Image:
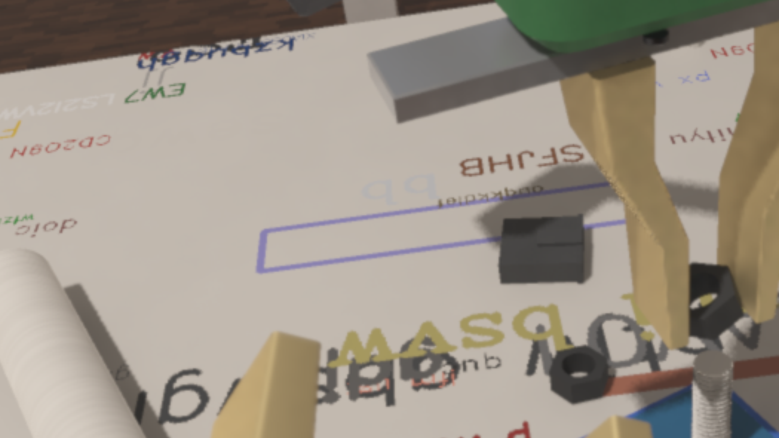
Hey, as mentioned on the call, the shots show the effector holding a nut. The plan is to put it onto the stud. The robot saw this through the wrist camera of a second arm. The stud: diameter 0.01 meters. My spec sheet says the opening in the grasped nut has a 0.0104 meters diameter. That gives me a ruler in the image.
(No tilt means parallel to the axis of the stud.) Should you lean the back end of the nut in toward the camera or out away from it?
away
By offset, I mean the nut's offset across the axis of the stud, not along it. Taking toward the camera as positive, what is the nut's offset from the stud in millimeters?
2.0 mm
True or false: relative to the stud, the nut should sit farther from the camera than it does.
True
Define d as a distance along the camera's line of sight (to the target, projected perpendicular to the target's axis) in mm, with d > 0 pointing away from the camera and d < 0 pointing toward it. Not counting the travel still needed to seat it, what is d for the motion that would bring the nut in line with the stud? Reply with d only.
2.0
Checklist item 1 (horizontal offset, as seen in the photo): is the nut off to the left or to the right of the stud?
Left
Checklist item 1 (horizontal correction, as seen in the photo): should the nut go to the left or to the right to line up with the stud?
Right
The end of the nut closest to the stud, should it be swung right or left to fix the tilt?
It should be swung left.
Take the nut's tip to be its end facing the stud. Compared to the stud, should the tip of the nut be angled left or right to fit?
Left.
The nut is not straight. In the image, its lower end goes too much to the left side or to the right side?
right
